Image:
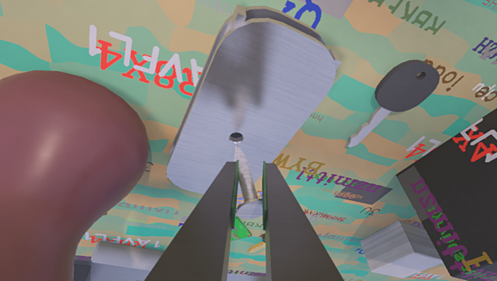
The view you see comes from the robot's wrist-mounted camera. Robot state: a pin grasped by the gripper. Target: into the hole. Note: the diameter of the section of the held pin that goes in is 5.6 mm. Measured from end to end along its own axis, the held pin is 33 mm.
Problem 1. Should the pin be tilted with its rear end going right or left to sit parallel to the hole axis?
Left
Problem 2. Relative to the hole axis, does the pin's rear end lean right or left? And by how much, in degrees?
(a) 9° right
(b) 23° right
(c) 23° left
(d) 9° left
a
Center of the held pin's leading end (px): (236, 145)
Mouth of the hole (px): (236, 138)
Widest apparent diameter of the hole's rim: 14 px
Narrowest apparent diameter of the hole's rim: 10 px
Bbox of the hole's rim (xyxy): [229, 133, 243, 142]
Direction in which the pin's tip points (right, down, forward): [-0.22, -0.70, 0.68]
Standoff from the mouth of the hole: 4.4 mm
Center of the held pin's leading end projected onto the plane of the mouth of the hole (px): (236, 138)
